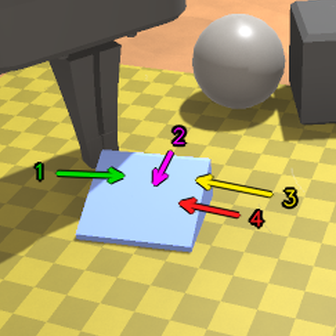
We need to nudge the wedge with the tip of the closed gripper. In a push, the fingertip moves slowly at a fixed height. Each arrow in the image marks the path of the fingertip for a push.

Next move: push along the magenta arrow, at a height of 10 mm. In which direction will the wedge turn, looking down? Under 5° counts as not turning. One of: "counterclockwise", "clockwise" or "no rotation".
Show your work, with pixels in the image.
The push goes from (170, 152) to (155, 183).
In the image, it goes mostly down.
The center of mass is at (149, 196).
The push's line passes through the center of mass.
Pushing down, through the center of mass, slides it with almost no turn.
Answer: no rotation
